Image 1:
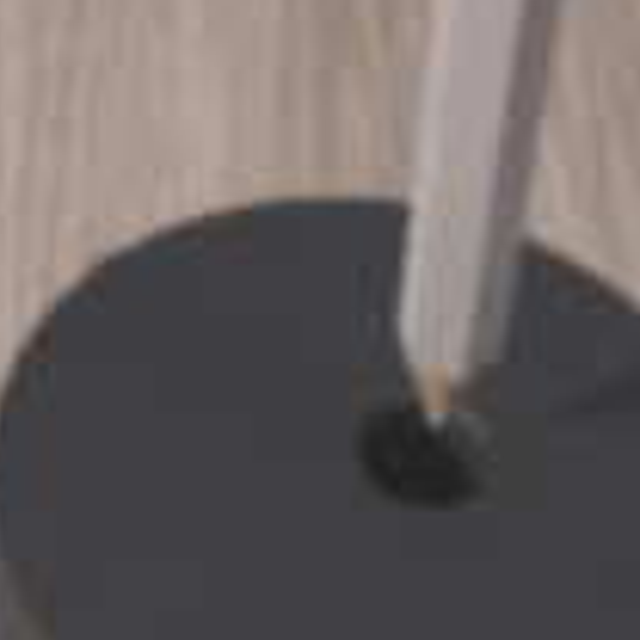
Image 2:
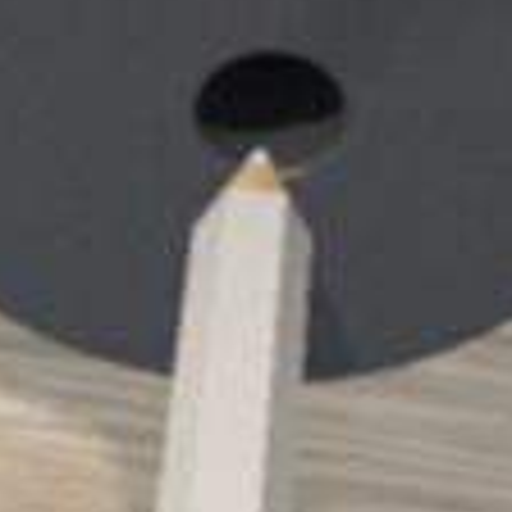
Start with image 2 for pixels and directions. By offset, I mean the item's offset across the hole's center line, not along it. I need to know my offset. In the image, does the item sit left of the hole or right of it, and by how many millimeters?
Left of it, 0.8 mm
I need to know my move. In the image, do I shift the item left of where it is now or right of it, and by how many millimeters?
Right of it, 0.8 mm
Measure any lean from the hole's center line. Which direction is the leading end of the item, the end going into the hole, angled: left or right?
right
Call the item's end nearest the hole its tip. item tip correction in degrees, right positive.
-2
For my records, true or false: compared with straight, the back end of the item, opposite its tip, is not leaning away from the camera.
True
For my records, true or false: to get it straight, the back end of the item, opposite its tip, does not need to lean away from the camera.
False
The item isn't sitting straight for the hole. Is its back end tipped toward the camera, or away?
Toward
